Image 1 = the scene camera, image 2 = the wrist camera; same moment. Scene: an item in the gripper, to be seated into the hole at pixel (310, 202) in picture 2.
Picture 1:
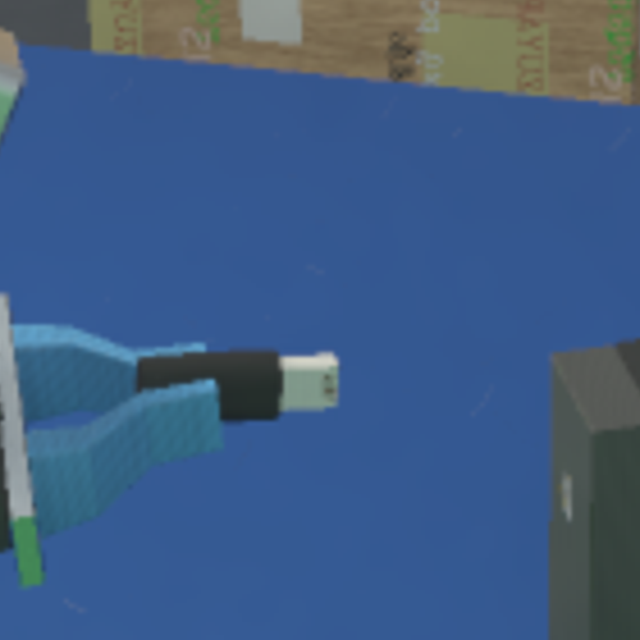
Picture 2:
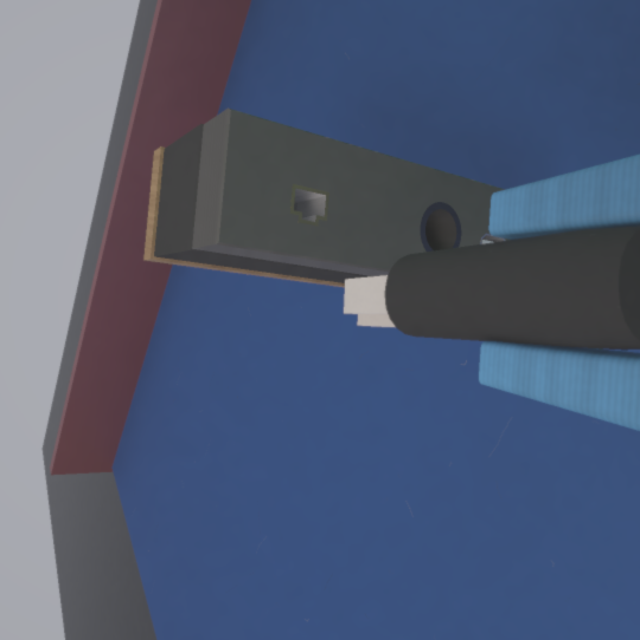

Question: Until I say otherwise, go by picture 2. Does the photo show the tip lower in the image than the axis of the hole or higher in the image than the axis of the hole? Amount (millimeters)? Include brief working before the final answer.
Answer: Tip at (368, 298), hole at (310, 202)
Gap along the axis ≈ 52.6 mm
Pushed straight in, it lands at (236, 296)
Its miss has a component of 82.6 px down in the image
Scale that way ≈ 3.32 px/mm
Offset = 82.6 / 3.32 = 24.9 mm
Answer: Lower, 24.9 mm
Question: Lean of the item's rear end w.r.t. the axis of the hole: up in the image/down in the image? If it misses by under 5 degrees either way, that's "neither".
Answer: neither
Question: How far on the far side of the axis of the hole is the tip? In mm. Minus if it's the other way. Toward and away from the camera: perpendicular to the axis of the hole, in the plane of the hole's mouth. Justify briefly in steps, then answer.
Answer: Picture 2: tip at (368, 298), hole at (310, 202)
Picture 1: tip at (335, 380), hole at (567, 495)
Let g be the gap along the axis, d the offset away from picture 2's camera, and s the offset downward in picture 2
s ≈ 24.8 mm
In picture 2 it looks 7.0 mm out along the axis: 0.63 g + 0.77 d - 0.09 s = 7.0
In picture 1 it looks 54.3 mm out along the axis: 0.97 g + 0.07 d + 0.21 s = 54.3
Solving: g = 52.9 mm, d = -31.3 mm
Answer: -31.3
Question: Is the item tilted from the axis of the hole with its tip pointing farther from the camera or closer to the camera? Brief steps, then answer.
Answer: Tip at (368, 298)
30 mm back along its center line: (505, 293)
If it were straight, that would be at (519, 300)
The difference has a component of 12.4 px closer to the camera
At about 4.53 px/mm, that's 12.4 / 4.53 = 2.7 mm
Its rear end leans asin(2.7 / 30) = 5° that way, so its tip points farther from the camera
Answer: Farther
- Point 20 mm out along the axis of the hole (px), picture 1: (490, 506)
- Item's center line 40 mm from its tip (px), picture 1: (178, 389)
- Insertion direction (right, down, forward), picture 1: [0.96, -0.10, 0.26]
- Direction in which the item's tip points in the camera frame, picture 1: [0.95, -0.01, 0.31]
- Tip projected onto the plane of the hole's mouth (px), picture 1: (535, 354)
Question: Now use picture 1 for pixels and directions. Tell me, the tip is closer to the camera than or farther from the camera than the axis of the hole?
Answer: Farther
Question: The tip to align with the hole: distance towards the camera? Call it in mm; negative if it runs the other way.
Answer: 14.8
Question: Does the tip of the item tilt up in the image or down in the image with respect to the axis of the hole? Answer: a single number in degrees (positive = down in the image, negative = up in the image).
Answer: 4
